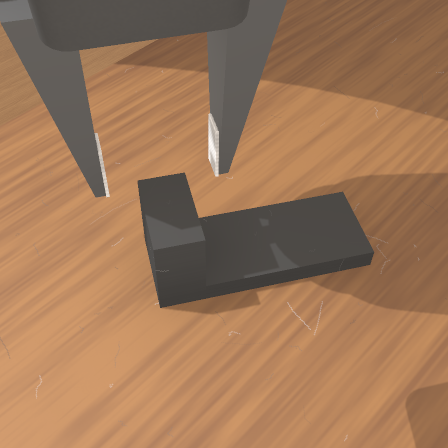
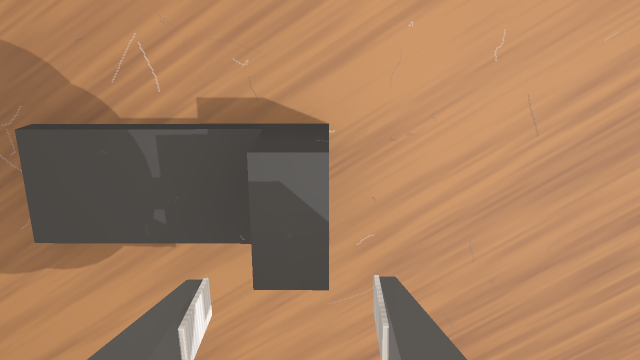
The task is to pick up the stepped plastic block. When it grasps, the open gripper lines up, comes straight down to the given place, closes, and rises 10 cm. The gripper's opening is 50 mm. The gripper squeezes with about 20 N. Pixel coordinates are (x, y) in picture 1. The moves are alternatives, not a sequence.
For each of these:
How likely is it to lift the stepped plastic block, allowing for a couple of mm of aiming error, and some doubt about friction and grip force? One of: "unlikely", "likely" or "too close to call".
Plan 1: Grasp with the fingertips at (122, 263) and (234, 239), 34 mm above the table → likely
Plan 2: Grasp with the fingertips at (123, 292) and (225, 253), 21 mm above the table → likely
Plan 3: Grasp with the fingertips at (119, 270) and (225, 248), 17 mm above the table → likely
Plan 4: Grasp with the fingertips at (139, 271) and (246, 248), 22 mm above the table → likely
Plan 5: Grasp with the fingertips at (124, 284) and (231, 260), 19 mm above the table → likely
